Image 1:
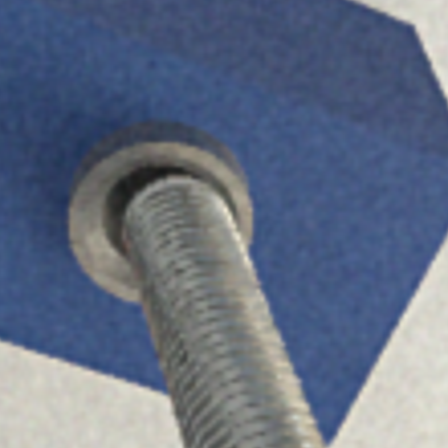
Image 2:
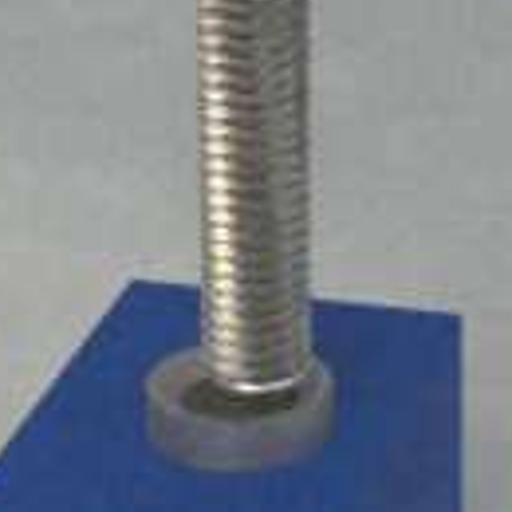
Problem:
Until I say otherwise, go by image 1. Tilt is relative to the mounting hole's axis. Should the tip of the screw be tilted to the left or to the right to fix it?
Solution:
The tip should be tilted to the right.
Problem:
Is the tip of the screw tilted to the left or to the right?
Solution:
The tip is tilted to the left.
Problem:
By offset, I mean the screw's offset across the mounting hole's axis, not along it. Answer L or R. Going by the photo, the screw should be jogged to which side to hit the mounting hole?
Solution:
L
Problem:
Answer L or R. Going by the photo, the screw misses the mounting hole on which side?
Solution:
R
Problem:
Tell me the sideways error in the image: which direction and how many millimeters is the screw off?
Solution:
Right, 1.6 mm
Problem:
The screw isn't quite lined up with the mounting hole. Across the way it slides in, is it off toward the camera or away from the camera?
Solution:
toward
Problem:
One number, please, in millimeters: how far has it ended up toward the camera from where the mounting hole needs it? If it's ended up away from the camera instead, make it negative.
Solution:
+1.7 mm
